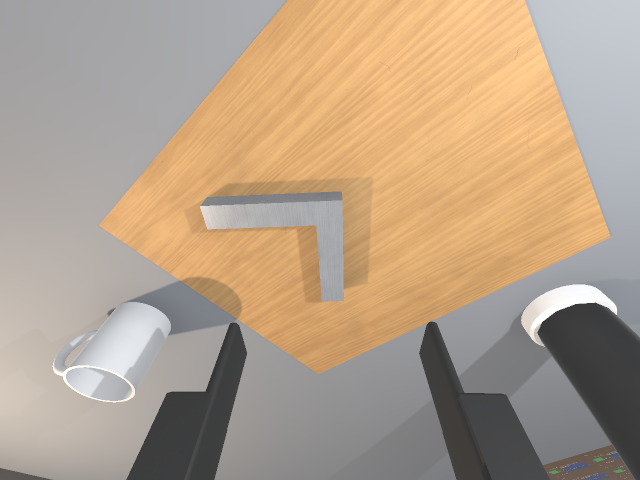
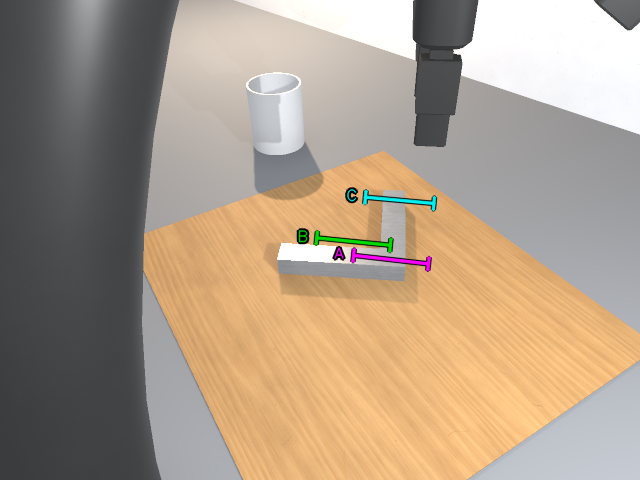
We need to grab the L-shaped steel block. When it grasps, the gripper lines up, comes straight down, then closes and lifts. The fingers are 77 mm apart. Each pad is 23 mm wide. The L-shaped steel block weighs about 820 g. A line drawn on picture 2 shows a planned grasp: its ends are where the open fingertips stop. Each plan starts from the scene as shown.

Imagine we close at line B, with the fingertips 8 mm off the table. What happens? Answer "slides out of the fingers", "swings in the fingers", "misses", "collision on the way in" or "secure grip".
collision on the way in

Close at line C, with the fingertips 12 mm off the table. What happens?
It swings in the fingers, since they grip too far from its center of mass.
